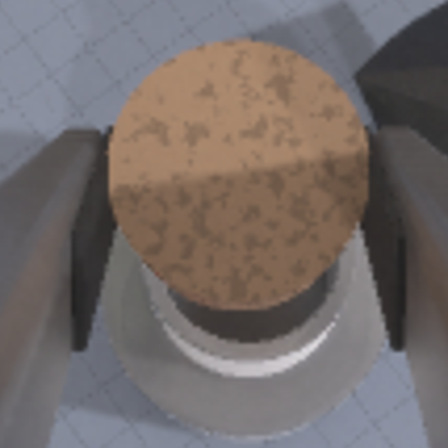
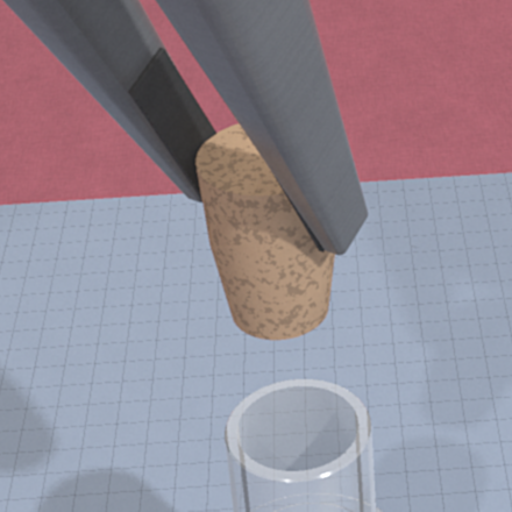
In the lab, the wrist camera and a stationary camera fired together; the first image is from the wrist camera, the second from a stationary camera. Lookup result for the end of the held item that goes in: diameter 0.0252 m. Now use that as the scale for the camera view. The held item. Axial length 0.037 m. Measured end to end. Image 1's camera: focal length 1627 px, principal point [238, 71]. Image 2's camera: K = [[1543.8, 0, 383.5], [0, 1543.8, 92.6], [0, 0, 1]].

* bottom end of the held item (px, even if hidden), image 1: [238, 221]
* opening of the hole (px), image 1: [249, 250]
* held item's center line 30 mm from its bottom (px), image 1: [238, 179]
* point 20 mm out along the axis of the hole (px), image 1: [250, 231]
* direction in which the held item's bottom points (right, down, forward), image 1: [0.00, 0.24, 0.97]
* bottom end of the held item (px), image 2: [280, 308]
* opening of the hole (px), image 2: [297, 427]
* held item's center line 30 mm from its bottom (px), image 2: [269, 185]
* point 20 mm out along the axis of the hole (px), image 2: [291, 354]
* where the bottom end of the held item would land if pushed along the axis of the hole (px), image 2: [290, 426]
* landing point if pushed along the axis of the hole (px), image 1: [238, 254]
